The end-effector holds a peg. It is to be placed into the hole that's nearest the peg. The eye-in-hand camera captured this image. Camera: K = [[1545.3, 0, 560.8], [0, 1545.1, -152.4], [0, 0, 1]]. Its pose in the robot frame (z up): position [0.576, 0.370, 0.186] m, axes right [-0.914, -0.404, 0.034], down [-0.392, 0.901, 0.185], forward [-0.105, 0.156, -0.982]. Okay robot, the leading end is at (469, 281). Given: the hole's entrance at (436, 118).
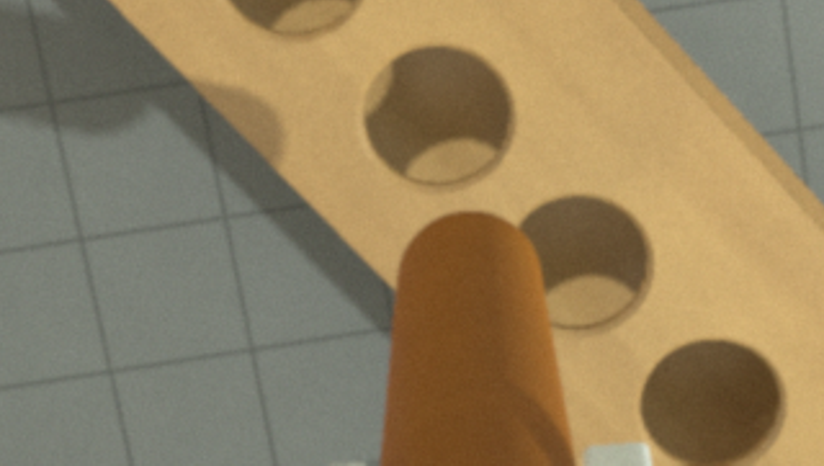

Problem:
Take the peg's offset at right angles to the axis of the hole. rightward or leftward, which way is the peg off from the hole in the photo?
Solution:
rightward
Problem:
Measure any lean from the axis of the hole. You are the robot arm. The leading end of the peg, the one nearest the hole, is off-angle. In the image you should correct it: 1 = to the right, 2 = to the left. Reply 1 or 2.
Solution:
1
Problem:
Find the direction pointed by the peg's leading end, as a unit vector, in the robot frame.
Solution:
[-0.01, 0.13, -0.99]
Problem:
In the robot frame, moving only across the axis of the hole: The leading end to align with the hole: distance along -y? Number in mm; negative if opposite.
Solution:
3.9
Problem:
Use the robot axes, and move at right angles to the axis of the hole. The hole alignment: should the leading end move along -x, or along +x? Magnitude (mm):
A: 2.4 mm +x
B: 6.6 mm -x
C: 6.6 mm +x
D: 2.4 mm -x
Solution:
C
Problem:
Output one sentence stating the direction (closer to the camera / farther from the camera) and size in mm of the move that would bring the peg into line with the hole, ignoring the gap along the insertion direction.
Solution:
Move it 5.8 mm closer to the camera.
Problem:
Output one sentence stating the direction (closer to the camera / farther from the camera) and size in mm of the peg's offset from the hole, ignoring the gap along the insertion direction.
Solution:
The peg is 5.8 mm farther from the camera.
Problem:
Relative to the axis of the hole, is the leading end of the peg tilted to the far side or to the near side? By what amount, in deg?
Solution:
7° to the far side
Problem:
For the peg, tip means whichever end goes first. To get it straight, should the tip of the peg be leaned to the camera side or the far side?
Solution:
Lean it 7° to the camera side.
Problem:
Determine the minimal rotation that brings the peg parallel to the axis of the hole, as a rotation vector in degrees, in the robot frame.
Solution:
[-8, -1, 0]
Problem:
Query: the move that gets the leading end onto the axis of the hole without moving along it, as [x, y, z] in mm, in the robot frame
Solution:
[6.6, -3.9, 0.0]
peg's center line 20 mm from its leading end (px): (472, 360)
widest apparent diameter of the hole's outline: 148 px
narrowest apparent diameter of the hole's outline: 139 px
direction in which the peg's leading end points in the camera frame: [-0.07, -0.06, 1.00]
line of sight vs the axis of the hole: 21°
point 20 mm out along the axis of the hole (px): (427, 188)
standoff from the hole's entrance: 28.0 mm
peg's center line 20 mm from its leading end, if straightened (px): (463, 389)
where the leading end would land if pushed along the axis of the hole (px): (475, 169)
